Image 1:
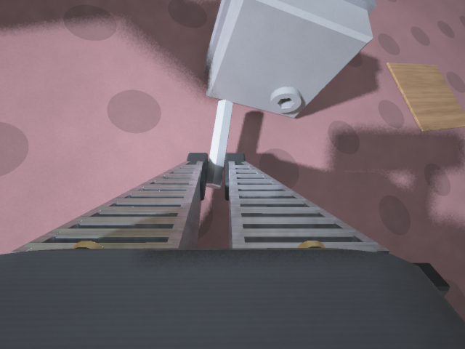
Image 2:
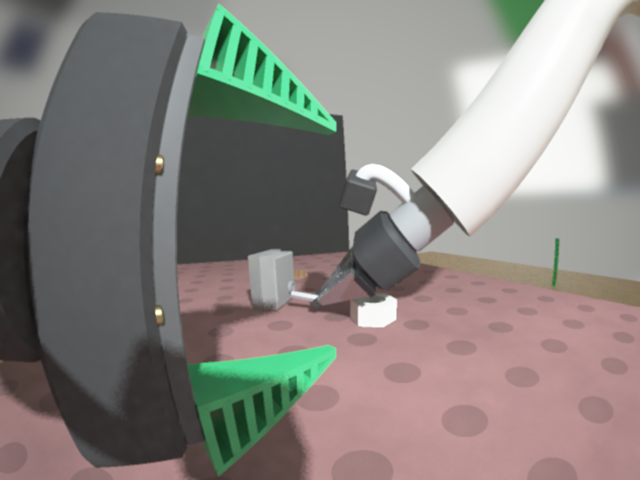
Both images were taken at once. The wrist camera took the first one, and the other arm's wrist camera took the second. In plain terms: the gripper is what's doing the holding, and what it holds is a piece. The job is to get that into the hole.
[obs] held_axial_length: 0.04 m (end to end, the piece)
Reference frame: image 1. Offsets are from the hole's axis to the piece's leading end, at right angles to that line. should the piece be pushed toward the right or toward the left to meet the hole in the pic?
toward the right
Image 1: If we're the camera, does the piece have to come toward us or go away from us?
away from us
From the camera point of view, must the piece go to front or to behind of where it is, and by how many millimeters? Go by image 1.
To behind, 14 mm
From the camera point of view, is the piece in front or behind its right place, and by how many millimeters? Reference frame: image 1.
In front, 14 mm
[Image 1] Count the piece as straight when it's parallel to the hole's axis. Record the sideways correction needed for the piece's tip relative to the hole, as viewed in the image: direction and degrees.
Left, 4.8°
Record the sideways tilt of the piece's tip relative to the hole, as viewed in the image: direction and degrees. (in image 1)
Right, 4.8°
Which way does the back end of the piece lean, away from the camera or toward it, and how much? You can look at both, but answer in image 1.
Away from the camera, 5.6 degrees.
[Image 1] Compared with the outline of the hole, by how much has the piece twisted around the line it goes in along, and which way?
Anticlockwise, 16.0°.
